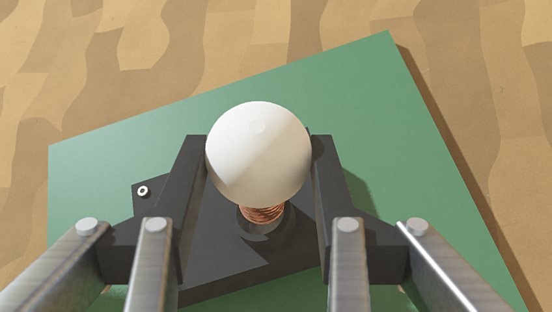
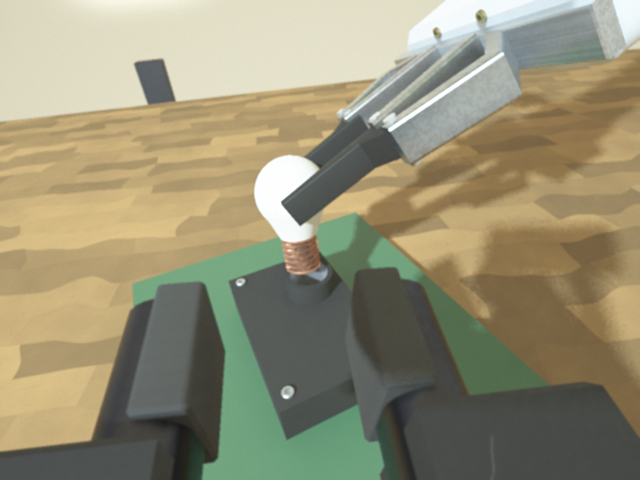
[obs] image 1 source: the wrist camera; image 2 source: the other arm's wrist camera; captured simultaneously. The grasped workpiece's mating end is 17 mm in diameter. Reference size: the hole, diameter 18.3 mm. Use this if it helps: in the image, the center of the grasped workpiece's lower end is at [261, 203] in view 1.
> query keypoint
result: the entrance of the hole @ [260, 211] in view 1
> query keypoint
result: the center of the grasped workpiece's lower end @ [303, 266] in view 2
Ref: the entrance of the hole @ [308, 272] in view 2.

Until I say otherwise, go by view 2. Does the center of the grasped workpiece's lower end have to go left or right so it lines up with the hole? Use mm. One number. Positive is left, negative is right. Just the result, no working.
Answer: -1.8
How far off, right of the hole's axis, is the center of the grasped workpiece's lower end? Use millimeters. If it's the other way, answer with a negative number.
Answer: -1.8
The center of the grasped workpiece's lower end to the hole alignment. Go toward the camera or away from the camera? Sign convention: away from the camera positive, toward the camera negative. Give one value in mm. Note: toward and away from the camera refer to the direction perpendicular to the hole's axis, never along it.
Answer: -1.3
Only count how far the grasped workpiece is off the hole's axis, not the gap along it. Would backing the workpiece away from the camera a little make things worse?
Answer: Yes
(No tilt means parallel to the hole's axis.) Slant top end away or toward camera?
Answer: toward
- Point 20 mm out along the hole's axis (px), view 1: [244, 188]
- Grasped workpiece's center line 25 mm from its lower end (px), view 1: [259, 172]
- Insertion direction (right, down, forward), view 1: [0.23, 0.47, 0.85]
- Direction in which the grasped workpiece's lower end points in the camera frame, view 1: [0.00, 0.49, 0.87]
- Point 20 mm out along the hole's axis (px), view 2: [303, 238]
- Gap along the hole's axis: 2.8 mm
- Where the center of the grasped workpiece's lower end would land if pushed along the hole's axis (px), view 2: [304, 271]
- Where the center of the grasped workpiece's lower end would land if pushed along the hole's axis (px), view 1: [263, 206]
